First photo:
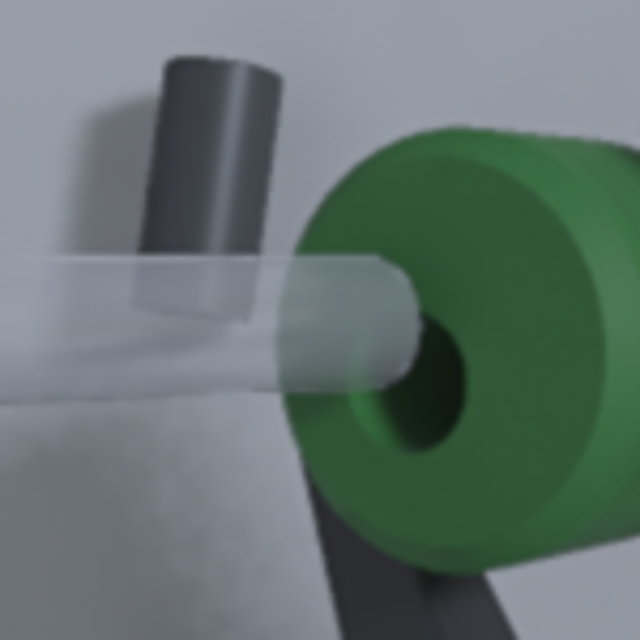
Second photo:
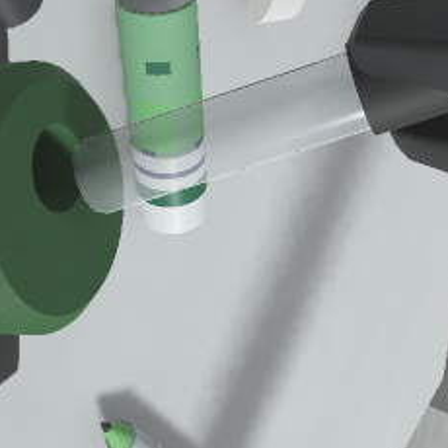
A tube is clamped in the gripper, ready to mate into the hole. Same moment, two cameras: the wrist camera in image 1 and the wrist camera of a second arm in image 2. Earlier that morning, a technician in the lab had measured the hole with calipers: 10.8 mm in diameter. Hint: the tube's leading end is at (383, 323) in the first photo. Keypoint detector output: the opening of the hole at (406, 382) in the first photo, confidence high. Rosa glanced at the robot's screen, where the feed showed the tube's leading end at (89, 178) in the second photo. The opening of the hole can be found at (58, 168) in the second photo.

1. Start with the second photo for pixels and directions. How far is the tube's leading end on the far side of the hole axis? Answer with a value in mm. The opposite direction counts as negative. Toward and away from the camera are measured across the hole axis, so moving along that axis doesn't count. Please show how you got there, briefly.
The second photo: tip at (89, 178), hole at (58, 168)
The first photo: tip at (383, 323), hole at (406, 382)
Let g be the gap along the axis, d the offset away from the second photo's camera, and s the offset downward in the second photo
s ≈ 1.4 mm
In the second photo it looks 3.6 mm out along the axis: 0.83 g + 0.56 d = 3.6
In the first photo it looks -4.5 mm across the axis (down is positive): -0.9 d - 0.43 s = -4.5
Solving: g = 1.4 mm, d = 4.3 mm
Answer: 4.3

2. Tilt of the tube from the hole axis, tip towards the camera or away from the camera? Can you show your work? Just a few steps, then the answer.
If it were straight, the tube would be seen about 58° from end-on
It's seen about 68° from end-on
Its tail end leans 68 - 58 = 10° away from the camera, so its tip points towards the camera
Answer: Towards
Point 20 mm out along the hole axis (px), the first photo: (234, 397)
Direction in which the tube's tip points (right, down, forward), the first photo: [0.74, 0.00, 0.67]
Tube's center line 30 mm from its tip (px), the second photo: (317, 103)
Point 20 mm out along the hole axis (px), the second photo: (209, 162)
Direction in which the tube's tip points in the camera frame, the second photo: [-0.94, 0.30, 0.16]
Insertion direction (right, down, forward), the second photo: [-0.94, 0.03, 0.34]
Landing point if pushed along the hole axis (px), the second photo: (79, 179)
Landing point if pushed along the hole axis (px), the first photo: (395, 322)

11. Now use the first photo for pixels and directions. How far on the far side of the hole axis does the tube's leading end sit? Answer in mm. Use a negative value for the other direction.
0.7

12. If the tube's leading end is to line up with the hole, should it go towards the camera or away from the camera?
Towards

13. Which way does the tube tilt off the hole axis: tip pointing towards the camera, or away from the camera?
Towards

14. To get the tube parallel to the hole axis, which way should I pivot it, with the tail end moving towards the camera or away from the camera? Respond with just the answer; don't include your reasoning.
Towards
